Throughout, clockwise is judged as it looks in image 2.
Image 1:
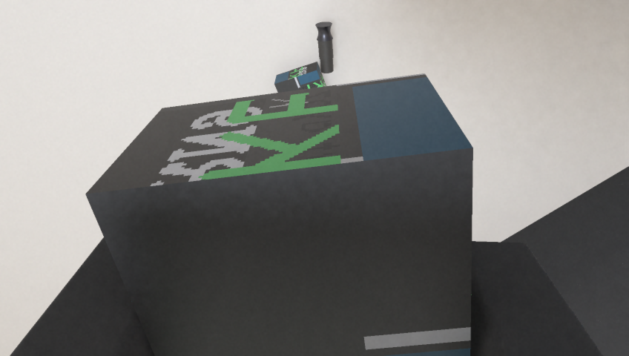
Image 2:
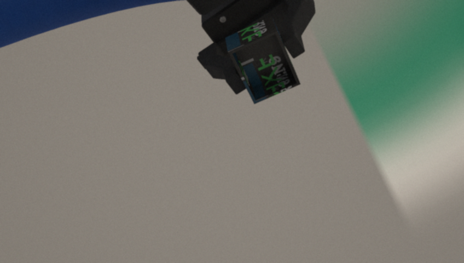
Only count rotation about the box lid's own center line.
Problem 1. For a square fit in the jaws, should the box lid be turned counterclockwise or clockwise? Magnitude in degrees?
Counterclockwise, 10°
